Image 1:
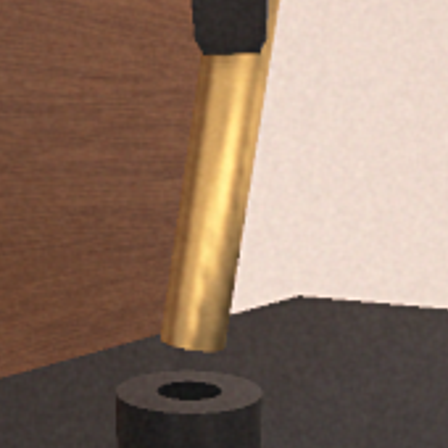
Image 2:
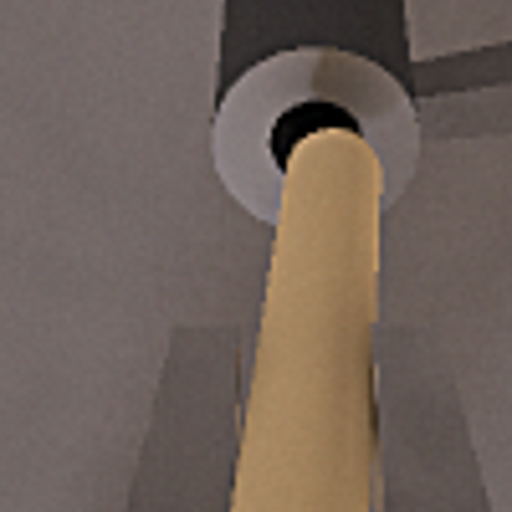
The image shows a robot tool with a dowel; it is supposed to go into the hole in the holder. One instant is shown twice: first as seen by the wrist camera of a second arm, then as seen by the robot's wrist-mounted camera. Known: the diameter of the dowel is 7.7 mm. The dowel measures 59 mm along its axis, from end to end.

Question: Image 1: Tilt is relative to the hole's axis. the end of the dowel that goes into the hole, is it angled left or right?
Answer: left
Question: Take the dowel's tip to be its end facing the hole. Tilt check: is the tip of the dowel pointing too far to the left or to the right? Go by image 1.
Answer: left
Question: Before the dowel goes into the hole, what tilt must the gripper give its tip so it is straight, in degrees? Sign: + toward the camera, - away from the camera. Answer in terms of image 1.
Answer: -2.2°
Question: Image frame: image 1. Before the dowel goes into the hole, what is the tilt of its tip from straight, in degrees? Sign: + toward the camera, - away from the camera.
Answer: +2.2°
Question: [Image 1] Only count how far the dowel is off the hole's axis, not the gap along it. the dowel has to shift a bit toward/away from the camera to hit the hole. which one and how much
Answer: away, 1.4 mm
